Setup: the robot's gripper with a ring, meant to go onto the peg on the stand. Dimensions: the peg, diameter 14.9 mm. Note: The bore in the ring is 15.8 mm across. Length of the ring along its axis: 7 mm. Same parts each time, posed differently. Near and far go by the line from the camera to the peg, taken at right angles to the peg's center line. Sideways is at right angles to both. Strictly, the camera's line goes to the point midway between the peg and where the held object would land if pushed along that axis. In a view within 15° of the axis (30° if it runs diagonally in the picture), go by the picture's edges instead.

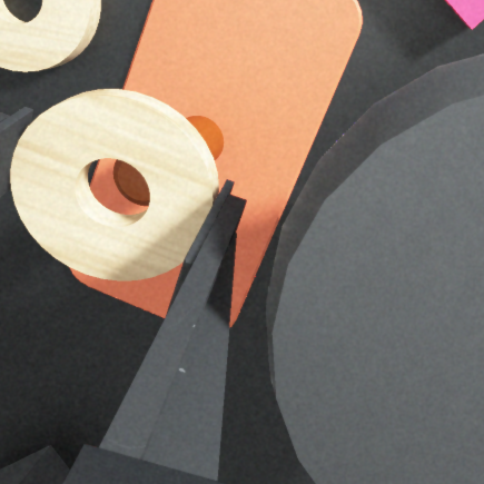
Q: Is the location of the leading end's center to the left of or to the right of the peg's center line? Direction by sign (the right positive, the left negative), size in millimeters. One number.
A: -1
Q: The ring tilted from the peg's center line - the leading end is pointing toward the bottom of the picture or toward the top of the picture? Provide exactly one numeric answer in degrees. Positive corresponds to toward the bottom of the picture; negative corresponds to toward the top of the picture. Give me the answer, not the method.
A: -5
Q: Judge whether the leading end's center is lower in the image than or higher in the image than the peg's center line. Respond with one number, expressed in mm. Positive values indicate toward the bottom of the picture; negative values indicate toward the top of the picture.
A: -1
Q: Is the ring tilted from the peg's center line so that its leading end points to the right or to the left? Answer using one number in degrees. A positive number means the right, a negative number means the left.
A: -4
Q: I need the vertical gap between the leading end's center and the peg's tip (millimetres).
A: 6 mm

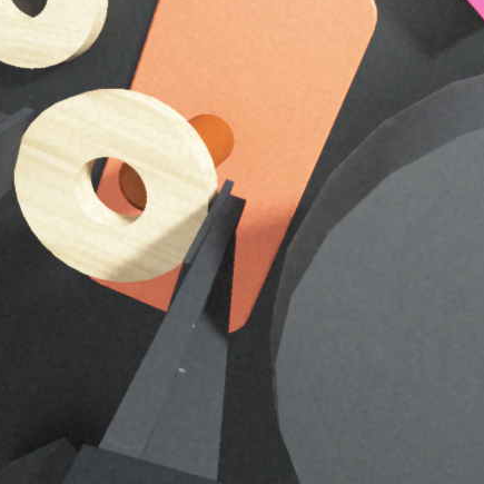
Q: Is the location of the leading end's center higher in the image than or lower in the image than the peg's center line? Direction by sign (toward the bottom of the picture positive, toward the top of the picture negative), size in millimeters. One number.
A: -3
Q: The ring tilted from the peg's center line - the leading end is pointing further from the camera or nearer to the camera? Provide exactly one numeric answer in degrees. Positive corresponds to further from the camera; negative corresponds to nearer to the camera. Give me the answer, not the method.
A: 0
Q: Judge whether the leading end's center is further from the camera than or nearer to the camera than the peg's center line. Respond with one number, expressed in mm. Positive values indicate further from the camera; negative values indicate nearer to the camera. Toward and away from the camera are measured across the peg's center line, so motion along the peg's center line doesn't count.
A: +3
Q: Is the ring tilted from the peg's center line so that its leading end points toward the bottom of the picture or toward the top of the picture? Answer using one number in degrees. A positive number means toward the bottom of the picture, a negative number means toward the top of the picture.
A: 0
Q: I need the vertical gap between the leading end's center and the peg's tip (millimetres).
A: 2 mm

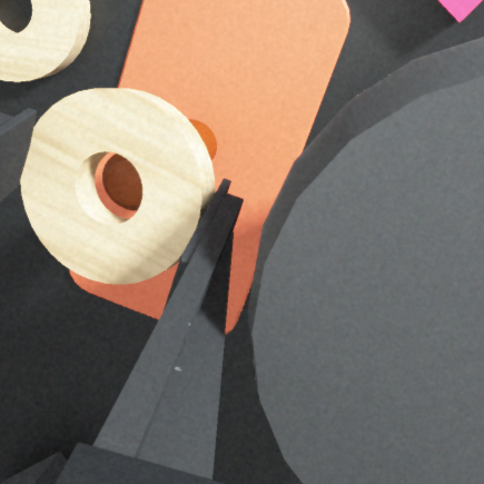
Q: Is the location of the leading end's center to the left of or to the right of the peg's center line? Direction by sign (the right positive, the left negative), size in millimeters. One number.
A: +2
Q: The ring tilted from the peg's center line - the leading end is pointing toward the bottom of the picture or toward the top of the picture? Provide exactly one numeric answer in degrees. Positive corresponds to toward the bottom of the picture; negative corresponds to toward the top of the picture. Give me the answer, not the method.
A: +7
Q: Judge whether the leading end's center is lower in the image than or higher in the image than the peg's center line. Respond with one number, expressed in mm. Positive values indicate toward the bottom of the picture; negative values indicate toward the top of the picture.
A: -2
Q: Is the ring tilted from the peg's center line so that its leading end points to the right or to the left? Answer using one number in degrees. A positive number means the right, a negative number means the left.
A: +7
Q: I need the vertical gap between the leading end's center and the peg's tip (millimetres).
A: 6 mm

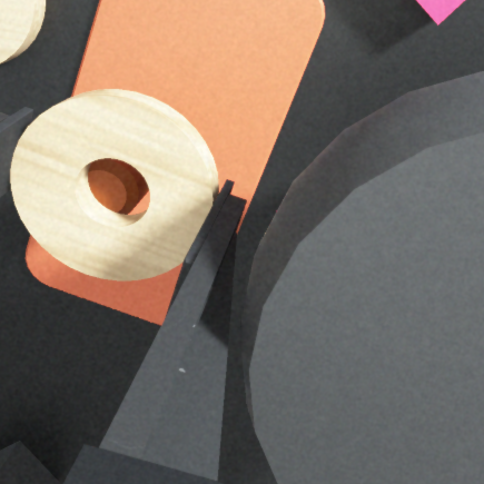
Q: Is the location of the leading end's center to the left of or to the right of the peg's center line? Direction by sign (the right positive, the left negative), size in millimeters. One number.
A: +5
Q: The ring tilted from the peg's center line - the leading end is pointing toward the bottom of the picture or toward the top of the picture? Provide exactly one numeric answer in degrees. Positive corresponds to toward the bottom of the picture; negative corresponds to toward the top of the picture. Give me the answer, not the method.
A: 0
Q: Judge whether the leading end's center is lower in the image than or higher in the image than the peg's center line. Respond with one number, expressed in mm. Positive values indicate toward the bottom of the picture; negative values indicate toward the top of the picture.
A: -3
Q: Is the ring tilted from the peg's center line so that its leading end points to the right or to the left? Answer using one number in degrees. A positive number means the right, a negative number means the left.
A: 0
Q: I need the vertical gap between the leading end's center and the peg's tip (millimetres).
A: 0 mm

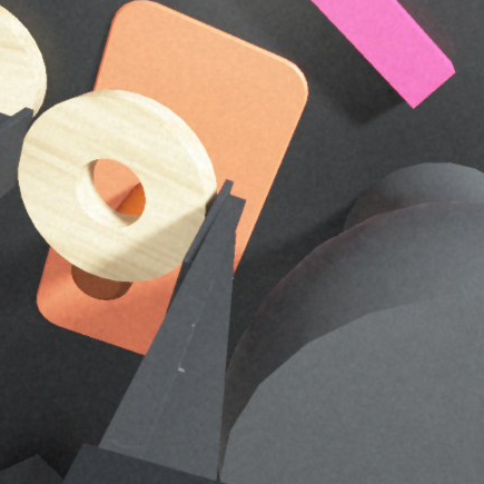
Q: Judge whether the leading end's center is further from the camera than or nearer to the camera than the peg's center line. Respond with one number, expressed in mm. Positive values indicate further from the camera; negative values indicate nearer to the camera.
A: -30
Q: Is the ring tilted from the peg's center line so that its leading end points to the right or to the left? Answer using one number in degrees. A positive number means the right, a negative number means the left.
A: +9
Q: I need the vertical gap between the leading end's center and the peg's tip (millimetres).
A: 4 mm

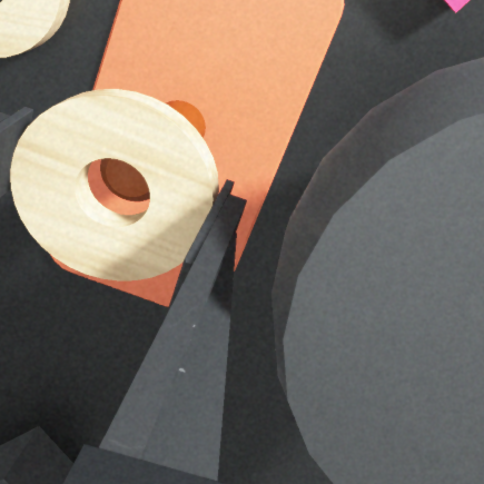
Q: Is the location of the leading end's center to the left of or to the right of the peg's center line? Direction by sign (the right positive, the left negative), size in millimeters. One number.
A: 0
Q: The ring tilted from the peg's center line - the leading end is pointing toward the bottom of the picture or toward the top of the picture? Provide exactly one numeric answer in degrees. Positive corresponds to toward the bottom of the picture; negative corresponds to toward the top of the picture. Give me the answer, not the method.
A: 0
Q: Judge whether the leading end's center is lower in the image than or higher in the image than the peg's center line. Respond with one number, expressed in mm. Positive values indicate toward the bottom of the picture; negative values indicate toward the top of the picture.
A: 0
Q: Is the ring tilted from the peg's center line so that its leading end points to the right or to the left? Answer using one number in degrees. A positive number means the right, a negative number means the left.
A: 0
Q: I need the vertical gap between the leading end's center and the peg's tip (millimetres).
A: 5 mm

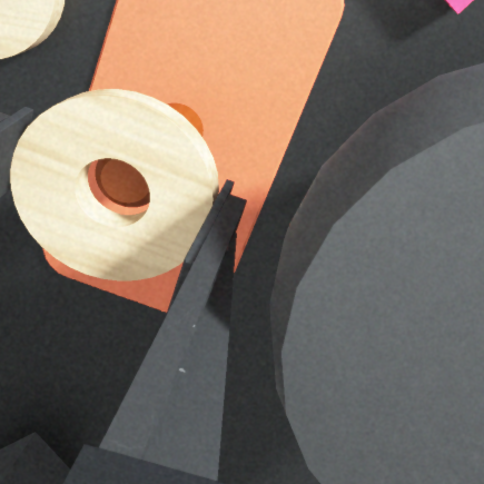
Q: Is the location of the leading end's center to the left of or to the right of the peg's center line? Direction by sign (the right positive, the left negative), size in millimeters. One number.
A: 0
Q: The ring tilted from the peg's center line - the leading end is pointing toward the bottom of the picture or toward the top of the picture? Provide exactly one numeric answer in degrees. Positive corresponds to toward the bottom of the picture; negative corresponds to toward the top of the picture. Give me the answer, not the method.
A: 0
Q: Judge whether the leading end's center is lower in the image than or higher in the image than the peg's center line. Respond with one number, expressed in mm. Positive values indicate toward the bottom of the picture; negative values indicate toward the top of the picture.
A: 0
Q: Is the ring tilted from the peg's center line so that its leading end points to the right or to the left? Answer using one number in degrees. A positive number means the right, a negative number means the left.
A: 0
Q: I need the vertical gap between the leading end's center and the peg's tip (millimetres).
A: 1 mm

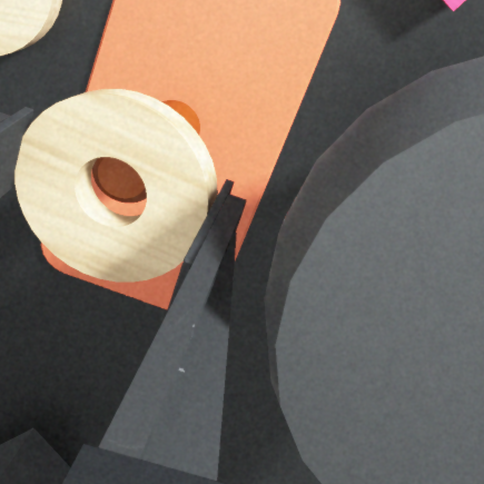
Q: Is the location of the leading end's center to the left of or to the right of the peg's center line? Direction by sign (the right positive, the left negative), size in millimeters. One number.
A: +1
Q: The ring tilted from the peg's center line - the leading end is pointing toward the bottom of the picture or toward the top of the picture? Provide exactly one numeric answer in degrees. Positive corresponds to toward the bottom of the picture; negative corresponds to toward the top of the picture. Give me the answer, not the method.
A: +3
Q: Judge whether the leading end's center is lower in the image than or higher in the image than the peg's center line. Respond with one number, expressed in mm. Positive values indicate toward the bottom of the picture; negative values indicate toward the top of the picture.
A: +1
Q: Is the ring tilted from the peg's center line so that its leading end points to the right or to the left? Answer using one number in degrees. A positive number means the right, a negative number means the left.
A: +6
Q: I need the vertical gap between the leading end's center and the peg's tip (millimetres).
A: 3 mm
